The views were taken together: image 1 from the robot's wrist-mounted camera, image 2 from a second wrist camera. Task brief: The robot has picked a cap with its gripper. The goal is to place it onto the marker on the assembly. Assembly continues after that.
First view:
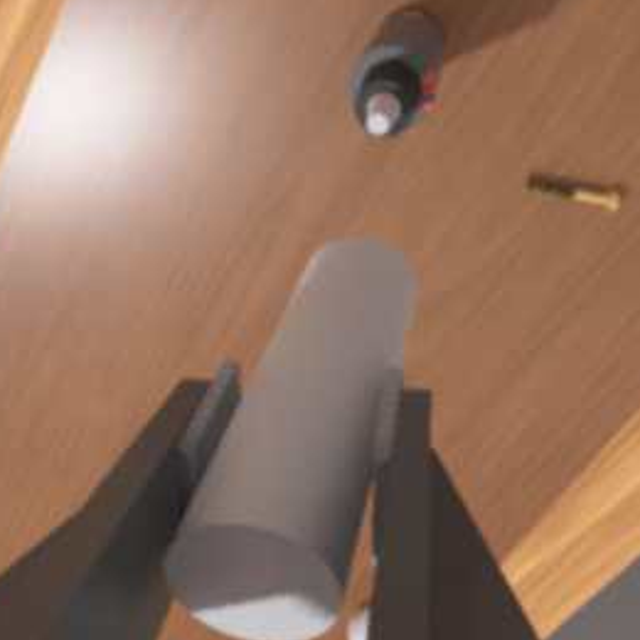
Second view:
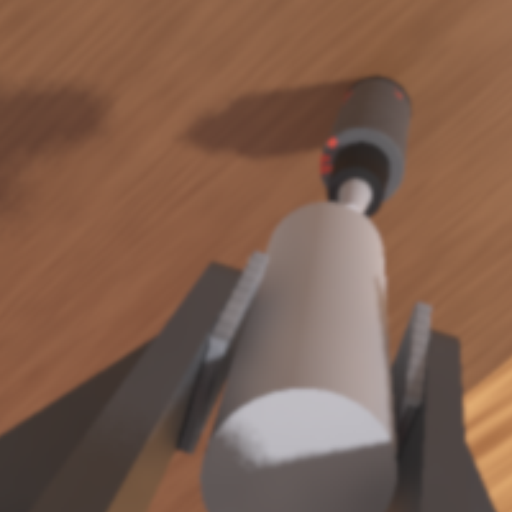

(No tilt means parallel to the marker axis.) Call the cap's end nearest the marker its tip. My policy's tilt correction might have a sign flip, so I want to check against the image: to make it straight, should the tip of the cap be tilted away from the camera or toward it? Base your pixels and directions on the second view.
The tip should be tilted toward the camera.
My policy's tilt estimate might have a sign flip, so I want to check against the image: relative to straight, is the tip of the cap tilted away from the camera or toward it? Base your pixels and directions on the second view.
The tip is tilted away from the camera.
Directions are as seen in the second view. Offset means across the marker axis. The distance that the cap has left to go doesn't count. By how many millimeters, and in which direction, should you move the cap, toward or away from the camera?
12.3 mm away from the camera
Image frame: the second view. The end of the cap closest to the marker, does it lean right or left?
It leans left.
